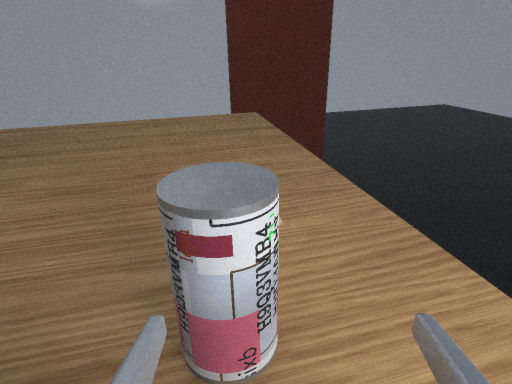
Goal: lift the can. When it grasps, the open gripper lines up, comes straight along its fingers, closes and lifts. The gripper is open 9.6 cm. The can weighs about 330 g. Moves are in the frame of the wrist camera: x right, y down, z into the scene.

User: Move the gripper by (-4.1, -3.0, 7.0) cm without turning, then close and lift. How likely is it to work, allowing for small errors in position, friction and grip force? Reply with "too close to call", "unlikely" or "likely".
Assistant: likely

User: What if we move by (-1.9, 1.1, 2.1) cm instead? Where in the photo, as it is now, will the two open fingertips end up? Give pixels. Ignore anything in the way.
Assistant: (137, 329) and (348, 327)

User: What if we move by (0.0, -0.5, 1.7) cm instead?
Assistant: (176, 296) and (394, 294)

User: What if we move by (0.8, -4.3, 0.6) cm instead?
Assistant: (189, 213) and (425, 210)

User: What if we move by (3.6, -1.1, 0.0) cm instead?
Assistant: (258, 296) and (507, 294)

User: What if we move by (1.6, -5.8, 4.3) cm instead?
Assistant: (219, 180) and (403, 177)

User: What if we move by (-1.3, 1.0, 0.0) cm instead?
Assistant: (131, 349) and (379, 347)
